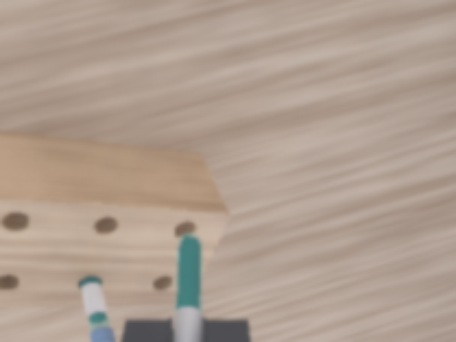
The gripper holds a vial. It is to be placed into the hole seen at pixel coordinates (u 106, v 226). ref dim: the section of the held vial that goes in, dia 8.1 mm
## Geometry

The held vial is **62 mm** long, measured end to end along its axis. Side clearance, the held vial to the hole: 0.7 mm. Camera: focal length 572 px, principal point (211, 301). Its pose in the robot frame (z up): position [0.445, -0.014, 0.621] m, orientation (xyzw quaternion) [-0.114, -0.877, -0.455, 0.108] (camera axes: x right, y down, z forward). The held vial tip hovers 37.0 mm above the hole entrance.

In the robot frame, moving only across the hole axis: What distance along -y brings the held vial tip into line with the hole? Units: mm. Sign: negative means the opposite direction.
-22.5

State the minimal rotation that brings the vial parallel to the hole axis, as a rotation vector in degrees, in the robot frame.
[-1, -17, 0]

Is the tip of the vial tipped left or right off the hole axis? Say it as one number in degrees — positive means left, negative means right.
-17

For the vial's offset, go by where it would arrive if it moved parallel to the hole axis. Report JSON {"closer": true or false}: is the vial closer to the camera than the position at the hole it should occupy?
{"closer": true}

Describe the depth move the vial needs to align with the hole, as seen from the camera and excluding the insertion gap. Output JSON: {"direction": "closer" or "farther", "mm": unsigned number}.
{"direction": "farther", "mm": 22.1}

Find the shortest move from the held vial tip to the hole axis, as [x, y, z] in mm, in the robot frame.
[26.7, 22.5, 0.0]
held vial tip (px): (190, 236)
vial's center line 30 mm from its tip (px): (188, 313)
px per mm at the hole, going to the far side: 1.8
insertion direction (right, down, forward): [-0.29, -0.77, 0.56]
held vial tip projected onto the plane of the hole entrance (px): (162, 164)
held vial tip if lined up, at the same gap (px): (126, 300)
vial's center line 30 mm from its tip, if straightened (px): (218, 308)
